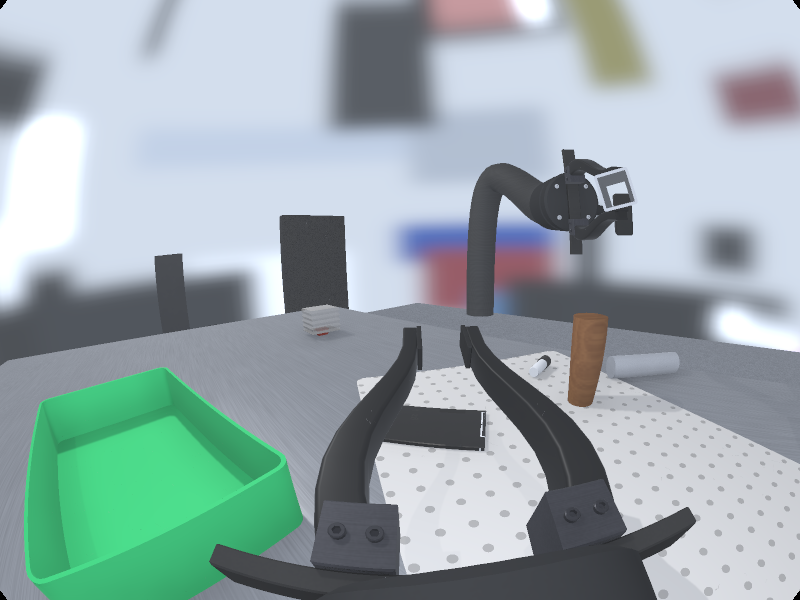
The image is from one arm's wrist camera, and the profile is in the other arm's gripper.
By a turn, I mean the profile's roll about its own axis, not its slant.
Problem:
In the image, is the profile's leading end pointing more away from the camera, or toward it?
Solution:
Toward
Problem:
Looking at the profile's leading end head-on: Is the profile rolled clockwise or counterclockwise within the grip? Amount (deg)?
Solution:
13° counterclockwise
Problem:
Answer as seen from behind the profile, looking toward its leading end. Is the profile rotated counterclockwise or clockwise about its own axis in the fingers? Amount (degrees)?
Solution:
13° clockwise
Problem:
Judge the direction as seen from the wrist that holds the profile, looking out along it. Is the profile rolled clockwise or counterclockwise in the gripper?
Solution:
Clockwise
